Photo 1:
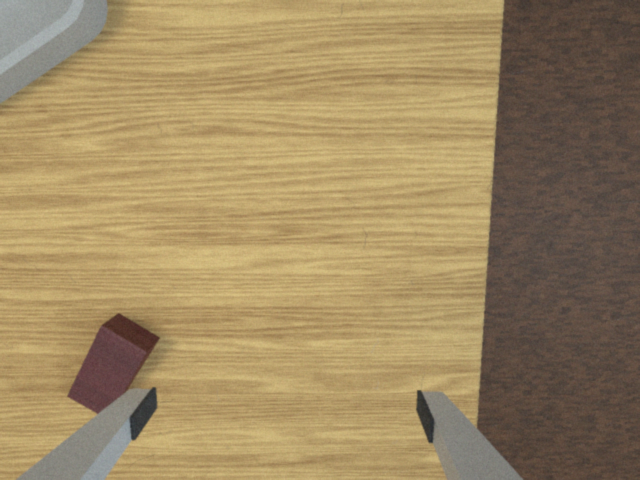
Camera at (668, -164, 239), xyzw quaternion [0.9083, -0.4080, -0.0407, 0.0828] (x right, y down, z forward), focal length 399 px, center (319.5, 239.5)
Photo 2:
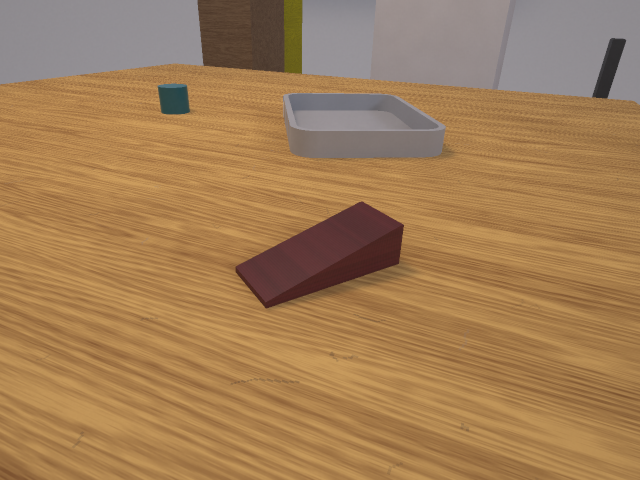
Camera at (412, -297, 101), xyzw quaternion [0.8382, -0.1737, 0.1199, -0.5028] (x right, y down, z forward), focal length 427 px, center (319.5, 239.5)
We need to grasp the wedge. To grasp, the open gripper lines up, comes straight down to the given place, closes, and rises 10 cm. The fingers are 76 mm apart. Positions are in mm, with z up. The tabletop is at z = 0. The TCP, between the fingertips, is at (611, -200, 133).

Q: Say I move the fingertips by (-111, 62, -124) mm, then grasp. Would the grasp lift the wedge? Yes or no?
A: Yes

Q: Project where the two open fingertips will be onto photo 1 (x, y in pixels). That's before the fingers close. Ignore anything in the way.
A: (50, 343) and (172, 344)
